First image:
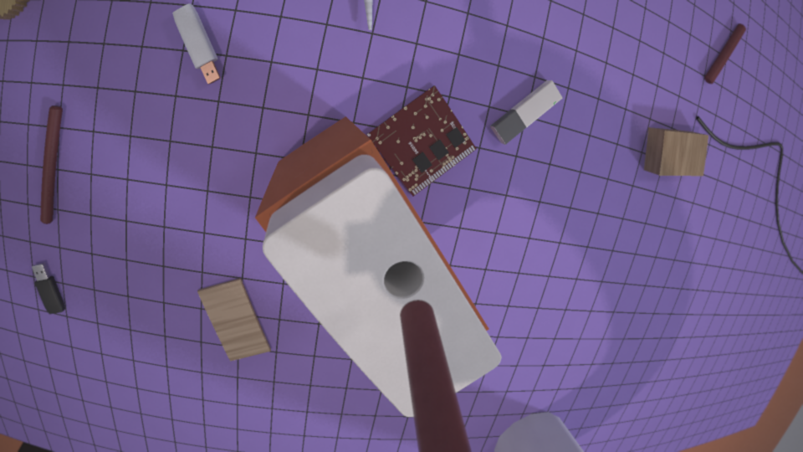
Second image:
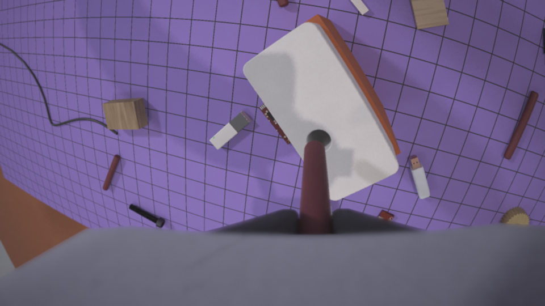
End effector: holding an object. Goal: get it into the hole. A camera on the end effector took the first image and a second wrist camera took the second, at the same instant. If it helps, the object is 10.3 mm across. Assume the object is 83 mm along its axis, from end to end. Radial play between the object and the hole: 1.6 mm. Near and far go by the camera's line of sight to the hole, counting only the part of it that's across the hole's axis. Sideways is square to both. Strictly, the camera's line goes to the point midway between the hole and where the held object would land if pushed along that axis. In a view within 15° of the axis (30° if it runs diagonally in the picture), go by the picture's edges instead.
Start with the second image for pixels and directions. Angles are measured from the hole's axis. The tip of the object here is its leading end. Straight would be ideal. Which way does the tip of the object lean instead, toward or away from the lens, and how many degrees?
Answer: Away from the lens, 3.2°

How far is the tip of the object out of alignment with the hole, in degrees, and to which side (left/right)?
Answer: 6.6 degrees, left

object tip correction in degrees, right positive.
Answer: 6.6

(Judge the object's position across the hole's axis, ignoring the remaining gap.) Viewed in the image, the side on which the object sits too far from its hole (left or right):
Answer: Left

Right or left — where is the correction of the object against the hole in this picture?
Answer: Right

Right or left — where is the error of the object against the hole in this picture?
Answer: Left

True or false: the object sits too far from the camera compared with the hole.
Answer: False
